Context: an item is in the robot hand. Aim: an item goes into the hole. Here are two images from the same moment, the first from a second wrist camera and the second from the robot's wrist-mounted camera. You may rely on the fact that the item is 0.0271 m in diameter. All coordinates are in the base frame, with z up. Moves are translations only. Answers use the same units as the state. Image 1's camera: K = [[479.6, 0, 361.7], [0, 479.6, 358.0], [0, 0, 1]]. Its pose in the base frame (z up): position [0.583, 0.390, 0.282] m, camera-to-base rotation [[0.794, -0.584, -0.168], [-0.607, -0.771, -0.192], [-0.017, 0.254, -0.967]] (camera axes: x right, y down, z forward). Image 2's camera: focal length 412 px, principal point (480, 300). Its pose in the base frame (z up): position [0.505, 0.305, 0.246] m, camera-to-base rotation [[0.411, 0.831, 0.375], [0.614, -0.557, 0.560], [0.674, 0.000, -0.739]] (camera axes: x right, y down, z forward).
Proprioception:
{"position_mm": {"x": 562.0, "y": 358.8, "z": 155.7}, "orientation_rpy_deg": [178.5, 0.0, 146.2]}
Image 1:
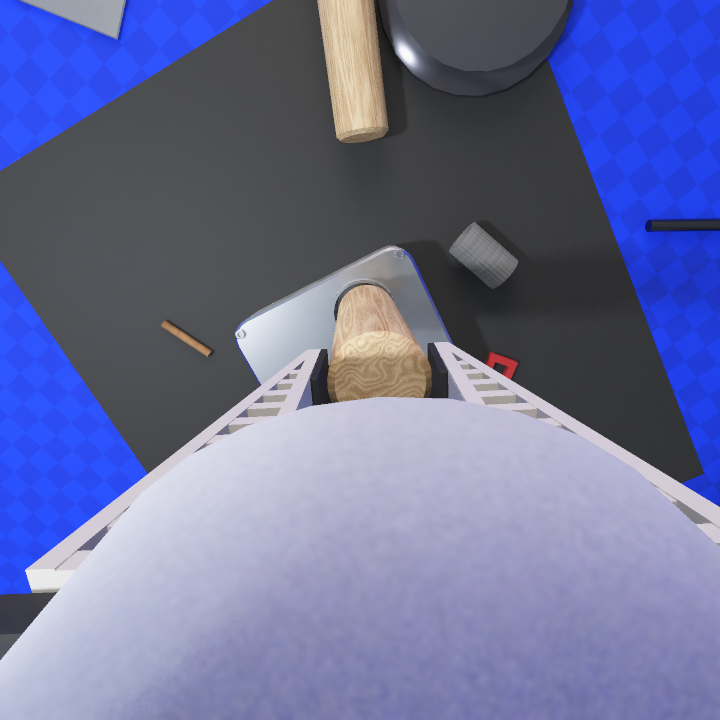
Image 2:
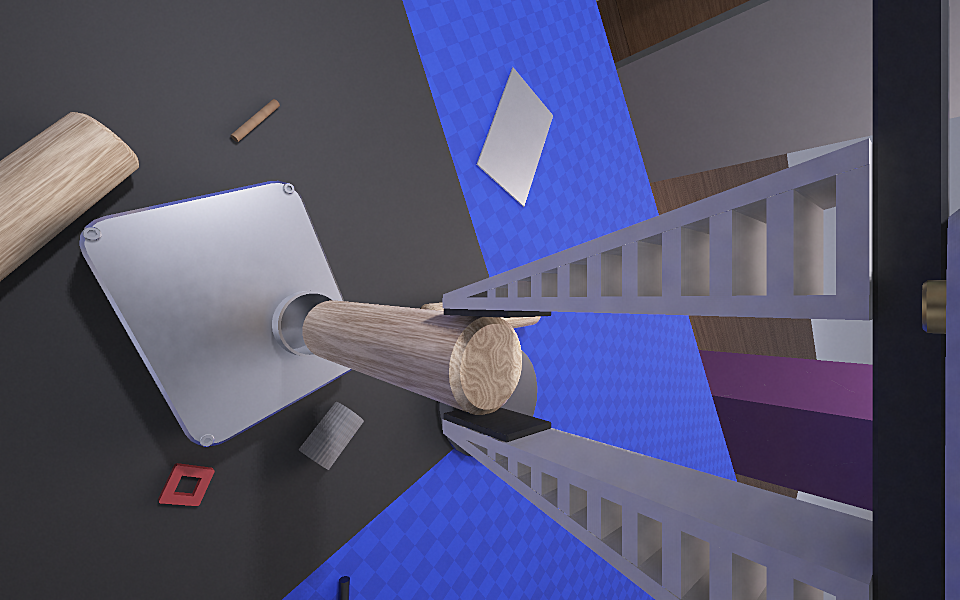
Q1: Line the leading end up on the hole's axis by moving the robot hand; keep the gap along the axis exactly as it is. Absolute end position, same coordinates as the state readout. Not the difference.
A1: {"x": 559.3, "y": 358.0, "z": 155.7}
